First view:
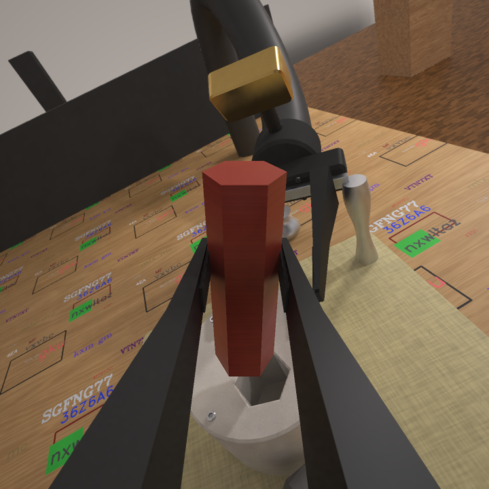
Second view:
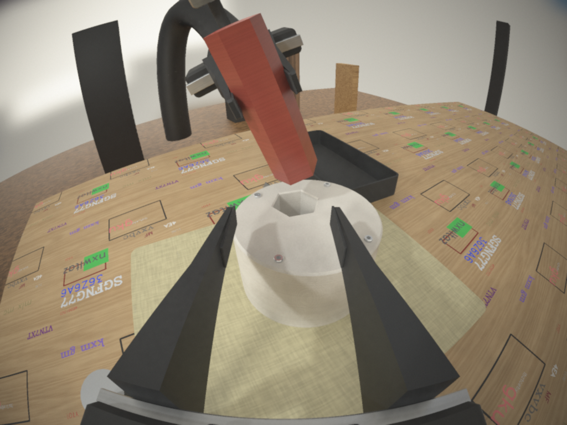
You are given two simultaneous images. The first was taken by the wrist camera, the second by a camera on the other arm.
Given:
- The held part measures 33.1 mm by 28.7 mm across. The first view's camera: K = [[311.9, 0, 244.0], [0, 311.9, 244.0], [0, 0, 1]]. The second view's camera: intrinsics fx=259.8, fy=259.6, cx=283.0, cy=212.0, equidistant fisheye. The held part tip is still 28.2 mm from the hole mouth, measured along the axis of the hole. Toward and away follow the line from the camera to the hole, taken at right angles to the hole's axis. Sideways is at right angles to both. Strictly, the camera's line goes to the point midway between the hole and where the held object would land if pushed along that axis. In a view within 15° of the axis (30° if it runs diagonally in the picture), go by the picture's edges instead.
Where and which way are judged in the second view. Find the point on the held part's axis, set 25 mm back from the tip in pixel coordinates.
[284, 141]

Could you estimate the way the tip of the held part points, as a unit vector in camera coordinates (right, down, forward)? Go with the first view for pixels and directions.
[0.00, 0.85, 0.52]

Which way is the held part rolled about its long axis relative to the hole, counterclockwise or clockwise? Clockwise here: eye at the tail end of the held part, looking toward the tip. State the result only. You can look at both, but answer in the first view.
Clockwise

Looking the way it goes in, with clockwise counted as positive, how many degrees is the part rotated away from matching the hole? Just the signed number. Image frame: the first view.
+2

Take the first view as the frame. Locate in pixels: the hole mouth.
[261, 376]

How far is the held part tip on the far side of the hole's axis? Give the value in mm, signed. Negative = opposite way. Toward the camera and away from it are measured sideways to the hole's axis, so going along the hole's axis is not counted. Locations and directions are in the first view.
0

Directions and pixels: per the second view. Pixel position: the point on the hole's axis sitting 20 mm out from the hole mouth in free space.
[295, 179]

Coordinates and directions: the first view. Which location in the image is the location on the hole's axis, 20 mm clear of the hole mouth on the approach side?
[250, 360]

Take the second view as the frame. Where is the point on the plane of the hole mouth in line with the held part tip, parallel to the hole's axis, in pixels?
[296, 201]

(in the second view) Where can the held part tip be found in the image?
[296, 168]

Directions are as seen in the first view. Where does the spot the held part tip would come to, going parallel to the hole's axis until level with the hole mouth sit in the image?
[260, 377]

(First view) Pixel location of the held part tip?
[244, 354]

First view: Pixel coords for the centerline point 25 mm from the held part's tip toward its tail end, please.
[244, 322]

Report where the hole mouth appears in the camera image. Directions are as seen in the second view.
[295, 202]

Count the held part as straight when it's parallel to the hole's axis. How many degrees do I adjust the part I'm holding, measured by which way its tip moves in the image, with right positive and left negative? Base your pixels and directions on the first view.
21°
